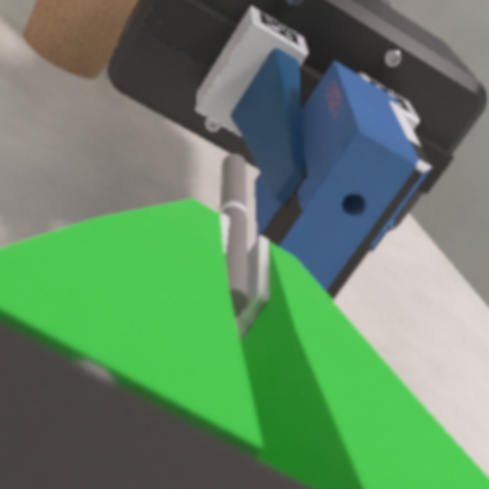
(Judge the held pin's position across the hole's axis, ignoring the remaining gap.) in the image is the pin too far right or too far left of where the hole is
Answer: too far left
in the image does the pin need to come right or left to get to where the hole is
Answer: right
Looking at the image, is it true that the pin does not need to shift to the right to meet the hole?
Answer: No
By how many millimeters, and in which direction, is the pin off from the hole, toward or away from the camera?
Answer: 16.3 mm toward the camera
